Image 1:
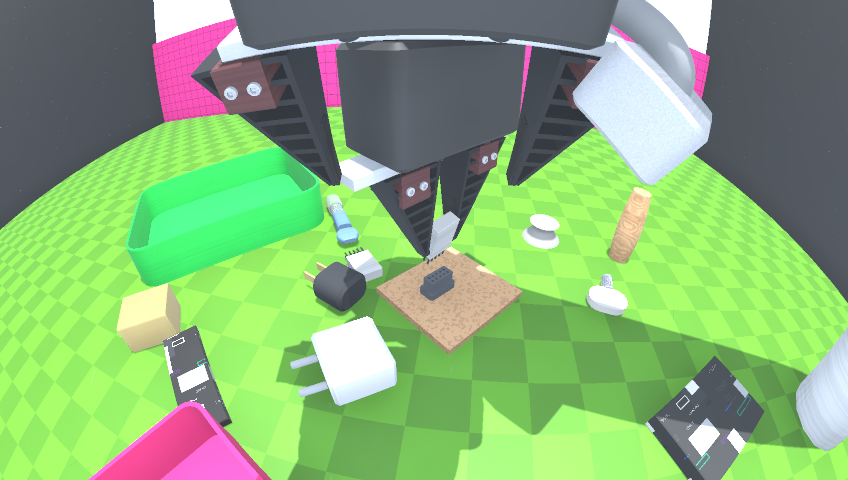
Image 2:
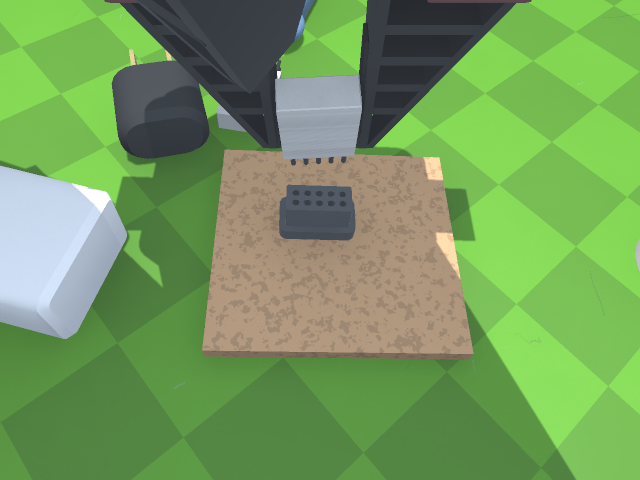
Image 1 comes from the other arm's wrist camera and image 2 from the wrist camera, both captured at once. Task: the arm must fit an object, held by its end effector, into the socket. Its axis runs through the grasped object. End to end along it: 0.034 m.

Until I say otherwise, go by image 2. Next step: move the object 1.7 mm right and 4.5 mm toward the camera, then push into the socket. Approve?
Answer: Not yet. Tilt the object's tail end 2° right and 17° away from the camera, pivoting on its leading end. Turn it 3° clockwise, as seen from its tail end. Then make that move, and slide it straight in.

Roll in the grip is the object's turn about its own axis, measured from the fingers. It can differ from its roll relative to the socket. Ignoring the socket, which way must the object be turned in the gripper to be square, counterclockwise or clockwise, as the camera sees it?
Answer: It must be turned clockwise in the gripper.

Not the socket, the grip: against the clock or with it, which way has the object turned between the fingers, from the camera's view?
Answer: against
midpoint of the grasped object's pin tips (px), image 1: (433, 256)
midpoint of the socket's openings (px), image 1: (438, 274)
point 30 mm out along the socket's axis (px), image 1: (440, 238)
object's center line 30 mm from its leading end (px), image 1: (443, 226)
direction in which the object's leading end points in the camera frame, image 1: [-0.17, 0.63, 0.76]
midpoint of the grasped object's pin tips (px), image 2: (318, 156)
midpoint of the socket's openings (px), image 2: (319, 197)
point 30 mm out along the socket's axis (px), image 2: (327, 126)
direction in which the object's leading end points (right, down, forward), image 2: [0.00, 0.25, 0.97]
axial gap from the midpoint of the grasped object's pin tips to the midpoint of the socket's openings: 13.5 mm
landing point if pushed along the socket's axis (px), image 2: (315, 185)
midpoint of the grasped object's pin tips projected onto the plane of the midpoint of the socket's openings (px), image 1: (432, 272)
